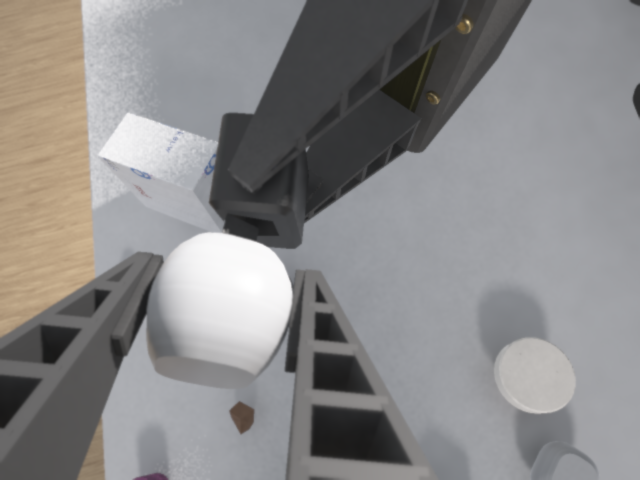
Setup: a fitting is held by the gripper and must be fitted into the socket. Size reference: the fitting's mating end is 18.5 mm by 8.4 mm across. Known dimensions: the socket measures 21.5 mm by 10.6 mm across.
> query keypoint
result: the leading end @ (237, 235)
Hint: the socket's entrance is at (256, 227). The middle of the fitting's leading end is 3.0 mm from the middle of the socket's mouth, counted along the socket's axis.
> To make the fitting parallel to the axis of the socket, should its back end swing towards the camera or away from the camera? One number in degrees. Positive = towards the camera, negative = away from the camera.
-17
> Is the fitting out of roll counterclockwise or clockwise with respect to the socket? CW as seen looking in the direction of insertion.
Clockwise
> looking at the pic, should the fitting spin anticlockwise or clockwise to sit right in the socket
anticlockwise
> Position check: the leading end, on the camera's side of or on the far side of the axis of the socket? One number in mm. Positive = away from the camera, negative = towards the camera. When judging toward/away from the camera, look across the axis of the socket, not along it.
-1.1
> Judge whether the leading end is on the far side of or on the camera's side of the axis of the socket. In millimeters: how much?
Camera's side, 1.1 mm
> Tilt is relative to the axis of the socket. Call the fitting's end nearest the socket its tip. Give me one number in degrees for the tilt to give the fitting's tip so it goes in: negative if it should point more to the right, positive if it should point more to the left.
+4°
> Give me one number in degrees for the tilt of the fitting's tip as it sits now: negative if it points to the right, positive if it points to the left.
-4°
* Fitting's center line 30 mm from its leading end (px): (209, 351)
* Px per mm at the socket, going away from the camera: 1.0
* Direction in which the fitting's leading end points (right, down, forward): [0.11, -0.85, 0.51]
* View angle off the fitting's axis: 60°
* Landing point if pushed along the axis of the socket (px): (239, 223)
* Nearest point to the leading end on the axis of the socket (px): (254, 238)
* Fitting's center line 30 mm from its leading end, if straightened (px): (220, 356)
